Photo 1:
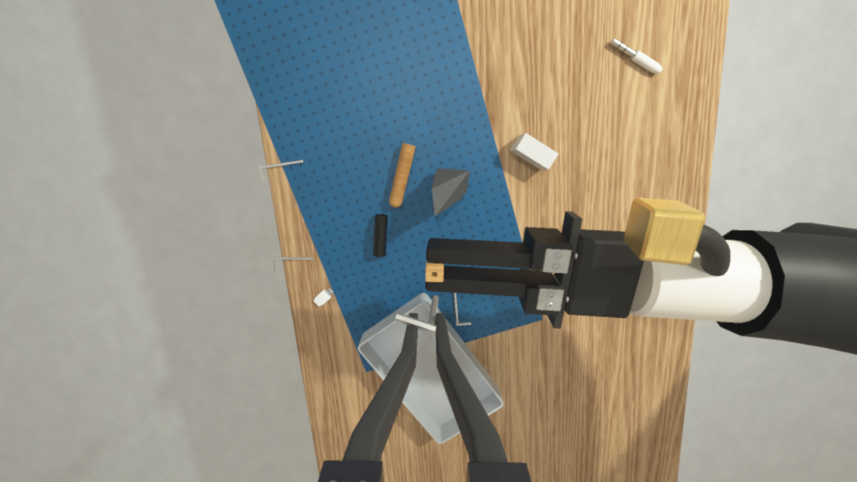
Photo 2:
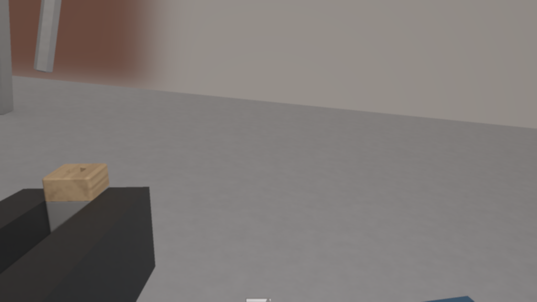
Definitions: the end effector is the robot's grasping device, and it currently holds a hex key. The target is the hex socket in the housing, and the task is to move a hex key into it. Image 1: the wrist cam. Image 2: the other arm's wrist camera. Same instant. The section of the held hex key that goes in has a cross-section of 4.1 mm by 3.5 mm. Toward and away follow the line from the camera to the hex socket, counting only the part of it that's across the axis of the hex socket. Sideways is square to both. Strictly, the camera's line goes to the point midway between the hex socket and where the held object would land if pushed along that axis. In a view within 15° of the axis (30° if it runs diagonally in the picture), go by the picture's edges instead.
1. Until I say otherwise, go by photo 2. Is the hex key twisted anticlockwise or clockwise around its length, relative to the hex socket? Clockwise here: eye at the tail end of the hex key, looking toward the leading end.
Clockwise

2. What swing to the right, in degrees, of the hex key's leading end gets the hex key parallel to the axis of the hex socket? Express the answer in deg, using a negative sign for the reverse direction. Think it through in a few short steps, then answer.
Leading end at (42, 71)
10 mm back along its center line: (48, 28)
If it were straight, that would be at (36, 27)
The difference has a component of 11.6 px to the right
At about 4.81 px/mm, that's 11.6 / 4.81 = 2.4 mm
Its tail end leans asin(2.4 / 10) = 14° that way, so its leading end points to the left
Answer: 14

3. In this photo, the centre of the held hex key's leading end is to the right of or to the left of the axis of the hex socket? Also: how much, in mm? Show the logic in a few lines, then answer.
Leading end at (42, 71), hex socket at (75, 170)
Gap along the axis ≈ 25.0 mm
Pushed straight in, it lands at (58, 171)
Its miss has a component of 17.8 px to the left
Scale that way ≈ 4.35 px/mm
Offset = 17.8 / 4.35 = 4.1 mm
Answer: Left, 4.1 mm
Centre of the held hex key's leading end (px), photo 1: (435, 298)
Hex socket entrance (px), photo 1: (434, 274)
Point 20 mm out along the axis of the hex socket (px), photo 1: (434, 288)
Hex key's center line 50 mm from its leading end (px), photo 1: (431, 327)
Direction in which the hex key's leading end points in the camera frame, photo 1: [0.06, -0.10, 0.99]
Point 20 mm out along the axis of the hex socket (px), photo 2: (64, 91)
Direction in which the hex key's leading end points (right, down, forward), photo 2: [-0.22, 0.95, 0.20]
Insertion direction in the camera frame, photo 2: [0.02, 0.96, 0.26]
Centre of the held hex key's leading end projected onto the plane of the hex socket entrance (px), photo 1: (435, 280)

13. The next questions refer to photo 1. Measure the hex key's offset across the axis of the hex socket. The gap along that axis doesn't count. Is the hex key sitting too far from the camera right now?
Yes
